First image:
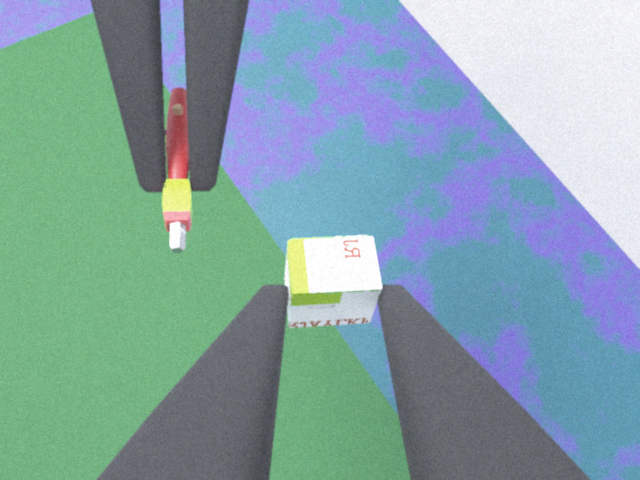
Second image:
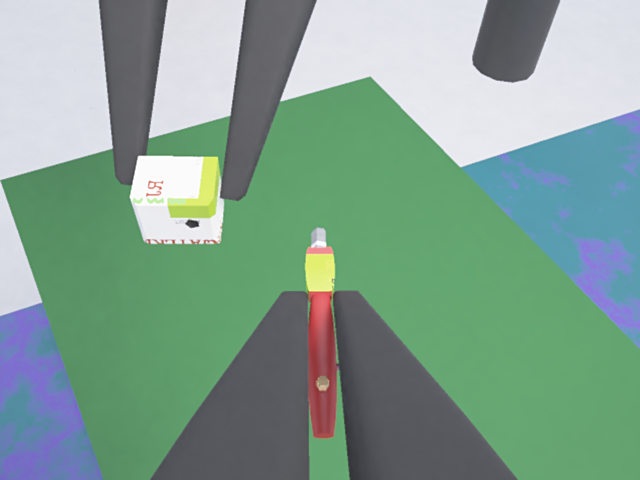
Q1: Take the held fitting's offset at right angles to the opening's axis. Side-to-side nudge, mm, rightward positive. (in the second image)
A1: -33.9 mm
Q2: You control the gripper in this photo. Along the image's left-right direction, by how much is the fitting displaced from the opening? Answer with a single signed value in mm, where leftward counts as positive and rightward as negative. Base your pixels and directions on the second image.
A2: -33.9 mm
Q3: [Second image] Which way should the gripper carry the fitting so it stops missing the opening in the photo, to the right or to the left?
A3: It should carry it to the left.
